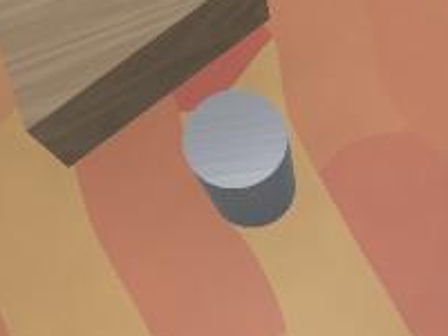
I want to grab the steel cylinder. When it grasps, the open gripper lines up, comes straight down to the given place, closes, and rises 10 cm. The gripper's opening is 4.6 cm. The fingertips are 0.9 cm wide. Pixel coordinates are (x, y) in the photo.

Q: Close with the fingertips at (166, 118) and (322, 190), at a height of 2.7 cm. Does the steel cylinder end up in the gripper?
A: Yes
